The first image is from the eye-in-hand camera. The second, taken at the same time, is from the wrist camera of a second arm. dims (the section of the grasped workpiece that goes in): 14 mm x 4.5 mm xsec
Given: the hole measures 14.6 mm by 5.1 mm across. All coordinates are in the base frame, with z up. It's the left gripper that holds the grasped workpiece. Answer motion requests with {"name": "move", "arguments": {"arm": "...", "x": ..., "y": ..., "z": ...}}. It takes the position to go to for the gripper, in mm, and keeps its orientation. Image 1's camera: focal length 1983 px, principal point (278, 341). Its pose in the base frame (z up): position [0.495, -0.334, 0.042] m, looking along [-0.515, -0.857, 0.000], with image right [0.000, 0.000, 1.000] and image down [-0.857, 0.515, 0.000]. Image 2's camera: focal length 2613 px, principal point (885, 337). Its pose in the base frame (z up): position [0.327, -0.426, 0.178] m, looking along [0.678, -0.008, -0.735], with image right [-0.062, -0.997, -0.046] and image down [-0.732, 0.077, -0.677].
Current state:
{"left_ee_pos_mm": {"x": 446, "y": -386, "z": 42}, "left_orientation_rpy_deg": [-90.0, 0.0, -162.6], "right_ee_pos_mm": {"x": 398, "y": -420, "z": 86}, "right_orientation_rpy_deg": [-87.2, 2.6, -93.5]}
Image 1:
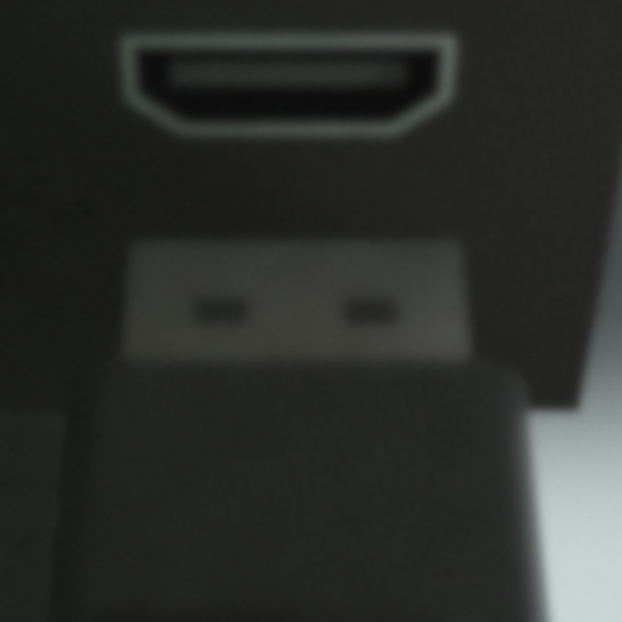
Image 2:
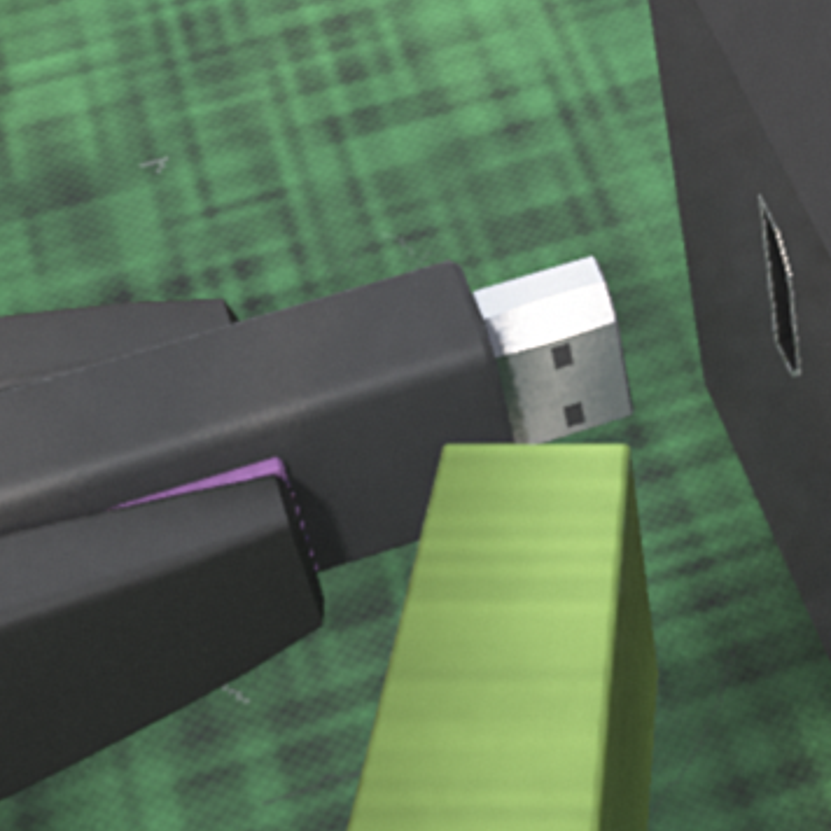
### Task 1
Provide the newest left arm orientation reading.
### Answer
[-90.0, 0.0, -162.6]
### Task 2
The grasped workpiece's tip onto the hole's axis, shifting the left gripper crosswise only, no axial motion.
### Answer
{"name": "move", "arguments": {"arm": "left", "x": 446, "y": -386, "z": 42}}
